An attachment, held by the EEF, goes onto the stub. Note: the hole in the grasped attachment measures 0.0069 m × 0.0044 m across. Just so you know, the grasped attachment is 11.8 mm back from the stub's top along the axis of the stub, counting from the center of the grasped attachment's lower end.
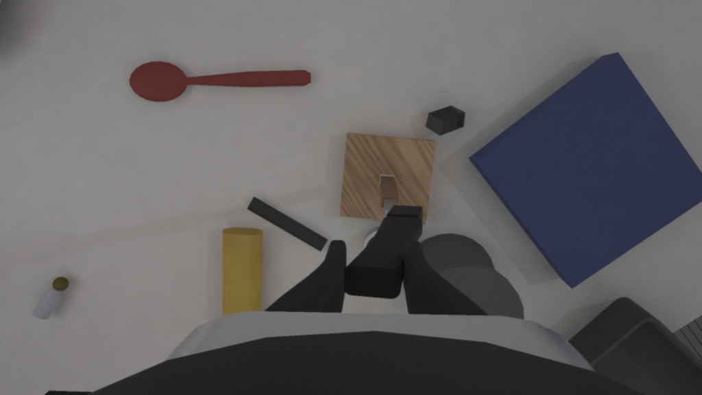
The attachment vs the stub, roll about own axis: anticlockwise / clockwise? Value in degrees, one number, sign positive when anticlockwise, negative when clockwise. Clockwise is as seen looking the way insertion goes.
5
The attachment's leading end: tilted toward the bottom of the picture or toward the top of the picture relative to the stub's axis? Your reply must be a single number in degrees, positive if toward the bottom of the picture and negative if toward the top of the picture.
1
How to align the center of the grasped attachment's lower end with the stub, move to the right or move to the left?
left
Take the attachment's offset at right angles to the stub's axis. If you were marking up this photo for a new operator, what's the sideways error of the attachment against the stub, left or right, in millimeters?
Right, 7 mm
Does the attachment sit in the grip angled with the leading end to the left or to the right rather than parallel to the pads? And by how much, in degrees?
11° right
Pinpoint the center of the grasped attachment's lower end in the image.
(407, 217)
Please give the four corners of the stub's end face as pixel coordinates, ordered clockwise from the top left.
(387, 212), (397, 213), (396, 217), (386, 216)
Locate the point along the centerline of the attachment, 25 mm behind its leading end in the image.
(400, 230)
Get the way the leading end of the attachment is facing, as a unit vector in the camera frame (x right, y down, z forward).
[0.24, -0.18, 0.95]
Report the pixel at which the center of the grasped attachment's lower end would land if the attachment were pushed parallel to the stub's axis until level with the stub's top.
(406, 211)
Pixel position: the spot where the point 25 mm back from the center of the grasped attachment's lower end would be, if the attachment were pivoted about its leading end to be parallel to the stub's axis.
(411, 231)
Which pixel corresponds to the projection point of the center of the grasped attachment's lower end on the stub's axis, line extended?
(392, 220)
